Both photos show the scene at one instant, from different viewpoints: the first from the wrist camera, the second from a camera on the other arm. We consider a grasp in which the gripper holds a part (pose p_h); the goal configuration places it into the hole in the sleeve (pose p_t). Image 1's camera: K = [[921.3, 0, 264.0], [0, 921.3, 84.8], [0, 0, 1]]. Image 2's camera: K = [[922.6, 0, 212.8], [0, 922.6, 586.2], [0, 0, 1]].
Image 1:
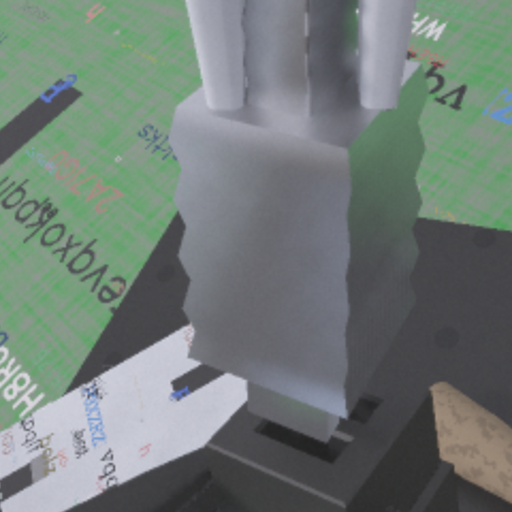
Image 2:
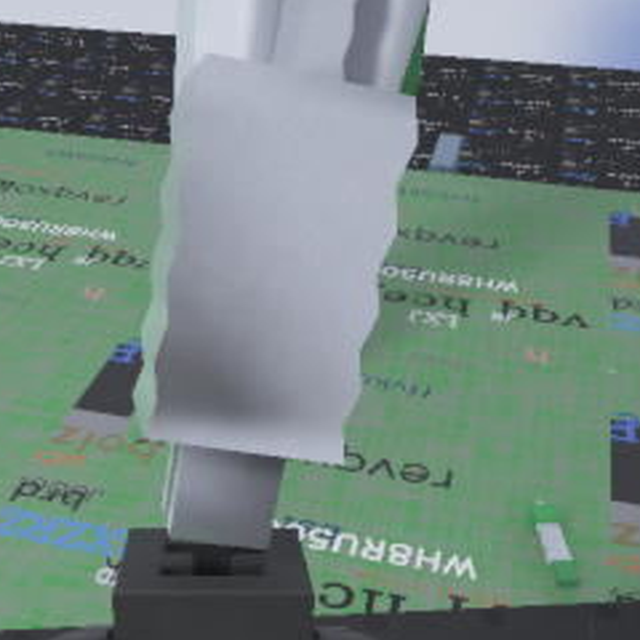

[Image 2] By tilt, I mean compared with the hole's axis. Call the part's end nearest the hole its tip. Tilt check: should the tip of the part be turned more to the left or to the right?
right
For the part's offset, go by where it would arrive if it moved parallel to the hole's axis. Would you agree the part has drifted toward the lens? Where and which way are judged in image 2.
Yes
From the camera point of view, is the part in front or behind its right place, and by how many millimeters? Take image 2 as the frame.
In front, 1.9 mm
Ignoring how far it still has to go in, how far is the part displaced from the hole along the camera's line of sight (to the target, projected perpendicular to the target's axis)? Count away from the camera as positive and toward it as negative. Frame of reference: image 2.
-1.9 mm
